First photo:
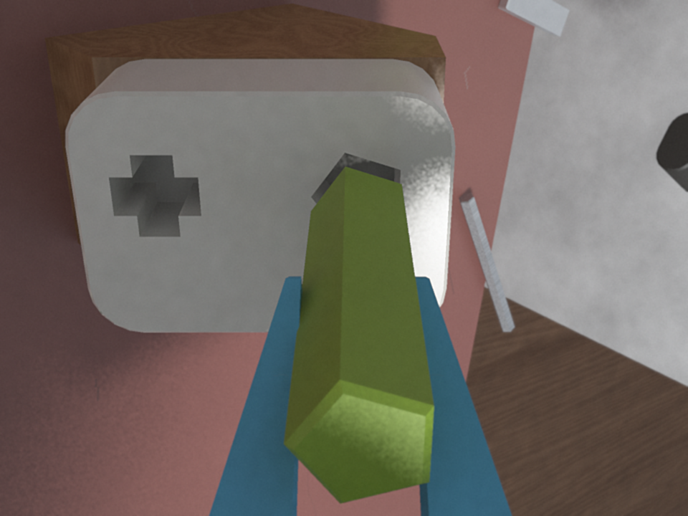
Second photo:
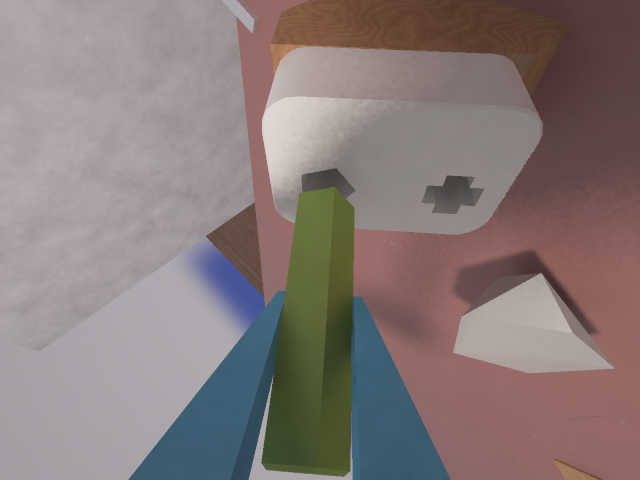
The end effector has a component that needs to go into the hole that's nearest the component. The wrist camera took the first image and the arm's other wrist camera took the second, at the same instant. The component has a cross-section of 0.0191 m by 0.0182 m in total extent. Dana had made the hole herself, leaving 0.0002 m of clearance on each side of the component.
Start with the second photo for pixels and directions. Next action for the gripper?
It's lined up and straight, so slide it straight in.
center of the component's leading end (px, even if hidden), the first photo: (360, 209)
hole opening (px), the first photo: (360, 197)
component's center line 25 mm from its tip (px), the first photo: (361, 265)
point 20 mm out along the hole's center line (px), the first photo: (361, 237)
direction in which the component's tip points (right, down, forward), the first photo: [0.01, -0.44, 0.90]
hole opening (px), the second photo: (326, 188)
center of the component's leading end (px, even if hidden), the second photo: (324, 203)
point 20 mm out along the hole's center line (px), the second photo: (321, 235)
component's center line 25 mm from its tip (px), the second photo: (319, 268)
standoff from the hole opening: 6.9 mm
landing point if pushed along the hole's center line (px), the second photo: (326, 189)
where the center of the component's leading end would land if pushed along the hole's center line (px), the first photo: (360, 196)
